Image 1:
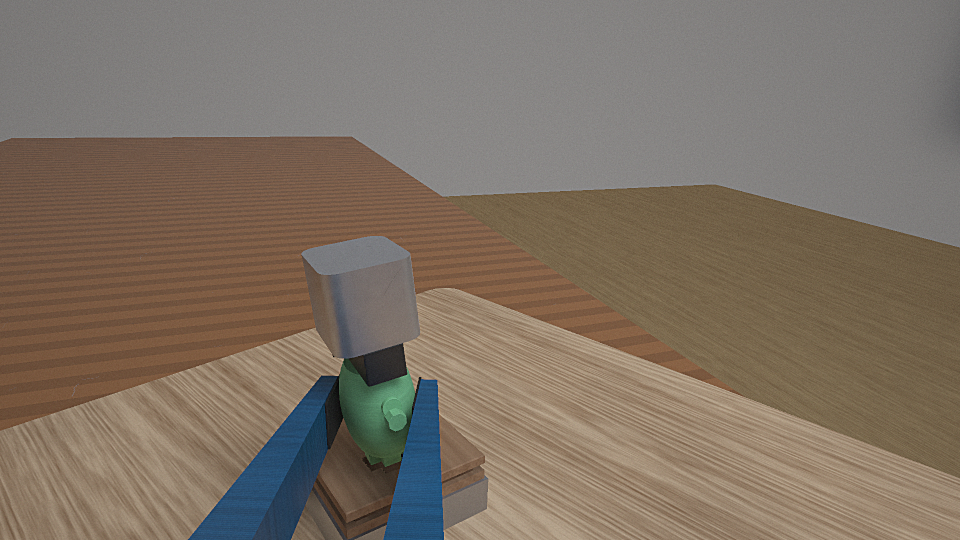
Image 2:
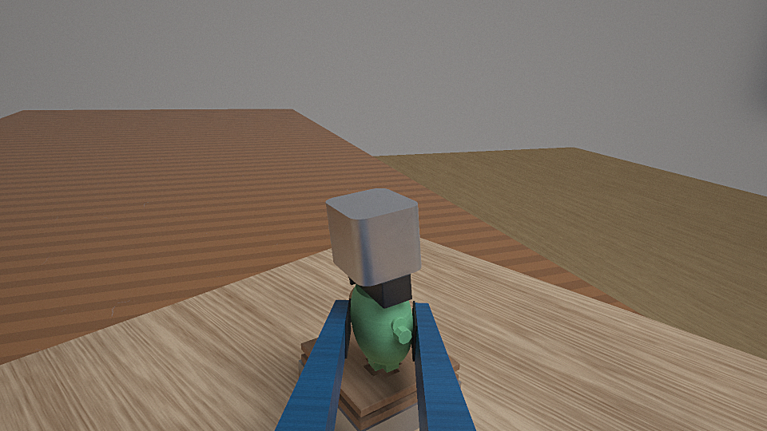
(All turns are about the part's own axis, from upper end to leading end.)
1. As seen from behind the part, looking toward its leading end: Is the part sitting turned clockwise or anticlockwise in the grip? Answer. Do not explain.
Anticlockwise
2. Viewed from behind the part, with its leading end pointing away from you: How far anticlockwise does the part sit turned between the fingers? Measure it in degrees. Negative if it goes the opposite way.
29
